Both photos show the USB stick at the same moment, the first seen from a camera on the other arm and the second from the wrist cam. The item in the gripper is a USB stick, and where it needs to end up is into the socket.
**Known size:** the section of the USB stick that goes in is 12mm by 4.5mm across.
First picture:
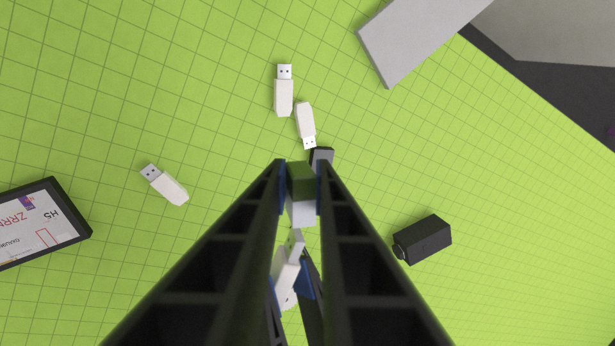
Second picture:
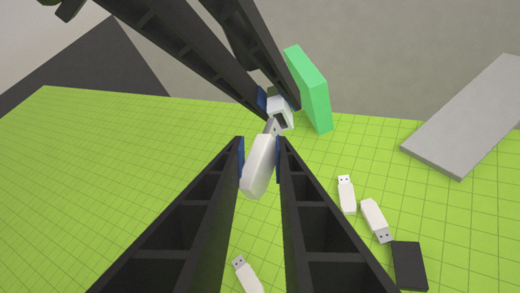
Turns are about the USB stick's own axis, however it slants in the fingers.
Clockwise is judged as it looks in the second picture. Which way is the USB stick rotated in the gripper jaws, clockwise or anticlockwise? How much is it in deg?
Anticlockwise, 24 degrees
